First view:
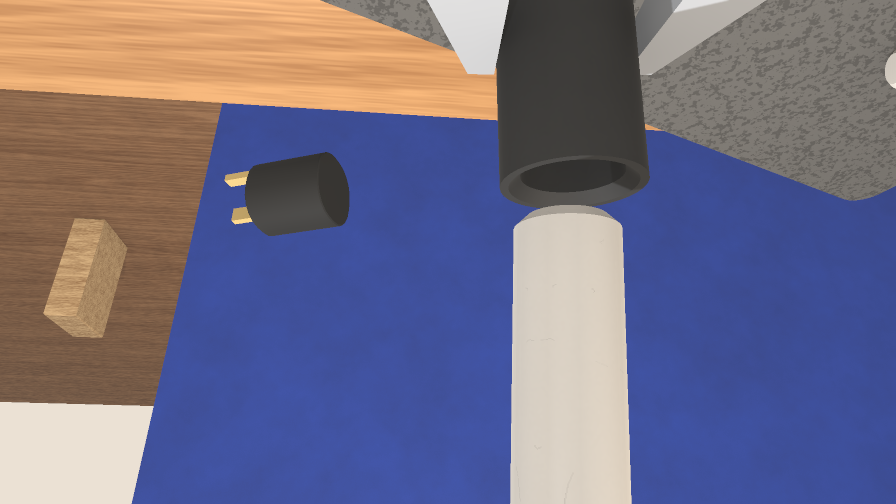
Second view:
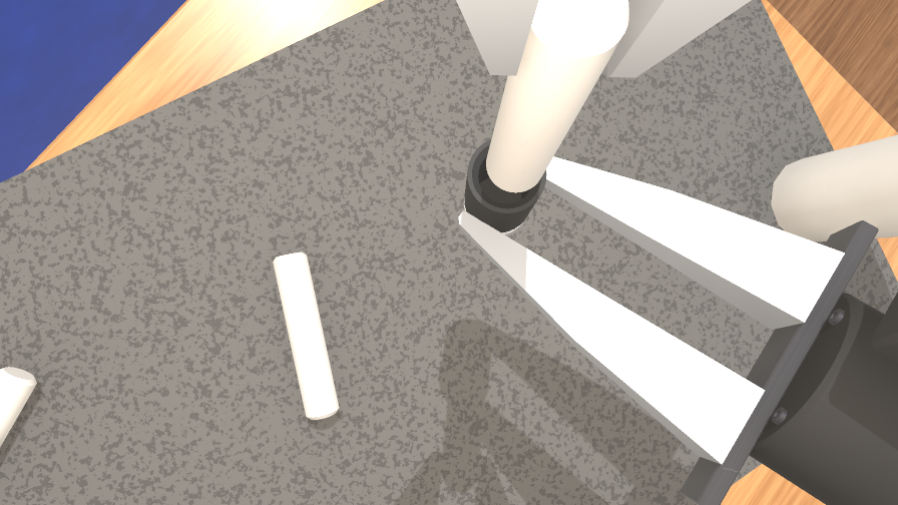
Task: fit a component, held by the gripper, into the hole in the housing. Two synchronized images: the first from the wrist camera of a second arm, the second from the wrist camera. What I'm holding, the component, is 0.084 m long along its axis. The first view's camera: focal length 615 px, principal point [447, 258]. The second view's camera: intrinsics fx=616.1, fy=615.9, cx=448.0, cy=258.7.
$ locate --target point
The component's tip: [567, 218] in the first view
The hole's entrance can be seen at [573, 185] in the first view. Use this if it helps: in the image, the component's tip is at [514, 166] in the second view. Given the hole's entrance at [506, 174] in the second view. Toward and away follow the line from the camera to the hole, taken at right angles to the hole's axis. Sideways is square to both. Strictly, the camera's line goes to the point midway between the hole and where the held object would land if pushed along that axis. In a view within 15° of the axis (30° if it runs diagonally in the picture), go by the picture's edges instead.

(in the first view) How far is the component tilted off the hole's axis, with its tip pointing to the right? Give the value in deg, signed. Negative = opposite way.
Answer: 2
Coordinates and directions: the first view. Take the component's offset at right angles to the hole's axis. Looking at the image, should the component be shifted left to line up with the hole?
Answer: No
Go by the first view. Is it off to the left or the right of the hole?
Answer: left
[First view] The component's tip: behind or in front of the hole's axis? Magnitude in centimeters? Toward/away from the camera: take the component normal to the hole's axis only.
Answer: In front, 0.12 cm
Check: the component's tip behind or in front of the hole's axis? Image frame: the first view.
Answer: In front
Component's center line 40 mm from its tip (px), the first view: [569, 480]
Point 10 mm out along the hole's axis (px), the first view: [576, 243]
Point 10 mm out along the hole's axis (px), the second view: [510, 165]
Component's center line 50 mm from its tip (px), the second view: [544, 93]
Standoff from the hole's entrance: 0.60 cm
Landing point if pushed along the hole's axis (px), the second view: [512, 172]
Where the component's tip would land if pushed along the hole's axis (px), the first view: [565, 183]
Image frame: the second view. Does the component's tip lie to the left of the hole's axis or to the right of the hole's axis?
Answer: Right
